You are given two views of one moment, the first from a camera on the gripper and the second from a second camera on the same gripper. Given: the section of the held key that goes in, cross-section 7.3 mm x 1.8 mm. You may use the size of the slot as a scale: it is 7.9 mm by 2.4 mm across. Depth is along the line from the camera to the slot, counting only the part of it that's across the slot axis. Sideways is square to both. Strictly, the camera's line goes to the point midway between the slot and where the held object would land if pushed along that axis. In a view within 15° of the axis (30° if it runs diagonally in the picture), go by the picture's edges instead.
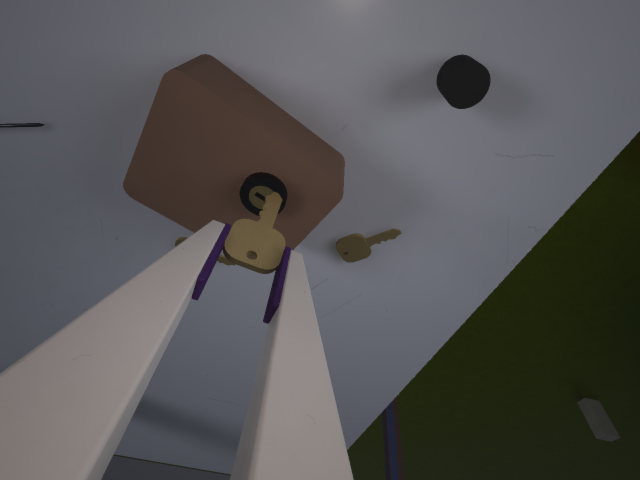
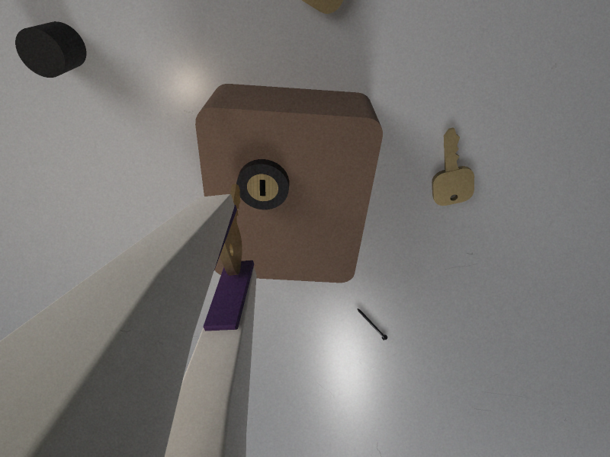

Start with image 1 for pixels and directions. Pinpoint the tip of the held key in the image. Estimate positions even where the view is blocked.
(275, 194)

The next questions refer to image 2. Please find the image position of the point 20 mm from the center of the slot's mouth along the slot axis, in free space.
(257, 214)

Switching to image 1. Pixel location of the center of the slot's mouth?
(262, 197)

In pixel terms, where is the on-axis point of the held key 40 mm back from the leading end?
(250, 258)

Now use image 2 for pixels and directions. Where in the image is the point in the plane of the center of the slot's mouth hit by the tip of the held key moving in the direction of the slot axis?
(239, 181)

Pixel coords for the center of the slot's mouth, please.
(262, 187)

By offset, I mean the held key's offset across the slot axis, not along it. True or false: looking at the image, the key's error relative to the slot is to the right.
False

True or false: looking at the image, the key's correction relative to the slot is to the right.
True

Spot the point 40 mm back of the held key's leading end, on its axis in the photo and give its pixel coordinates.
(226, 251)

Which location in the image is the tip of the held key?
(237, 188)

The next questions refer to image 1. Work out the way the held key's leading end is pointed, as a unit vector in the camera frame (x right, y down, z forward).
[0.13, -0.68, 0.72]

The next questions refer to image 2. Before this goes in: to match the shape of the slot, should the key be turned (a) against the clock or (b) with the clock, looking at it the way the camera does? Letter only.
b

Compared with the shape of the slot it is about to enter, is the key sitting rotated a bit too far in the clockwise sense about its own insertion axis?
No

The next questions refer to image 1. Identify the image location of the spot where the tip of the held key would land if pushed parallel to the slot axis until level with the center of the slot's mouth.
(278, 187)

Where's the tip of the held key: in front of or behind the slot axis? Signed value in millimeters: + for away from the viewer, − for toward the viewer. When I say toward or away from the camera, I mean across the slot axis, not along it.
-9

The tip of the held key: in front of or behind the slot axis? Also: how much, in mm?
in front, 9 mm
